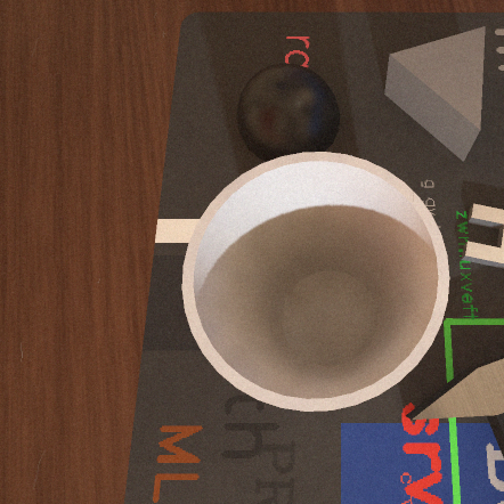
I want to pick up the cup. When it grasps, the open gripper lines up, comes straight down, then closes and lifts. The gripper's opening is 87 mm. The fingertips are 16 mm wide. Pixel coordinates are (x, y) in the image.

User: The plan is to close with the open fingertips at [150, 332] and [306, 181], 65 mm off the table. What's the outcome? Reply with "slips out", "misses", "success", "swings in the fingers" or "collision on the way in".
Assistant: slips out
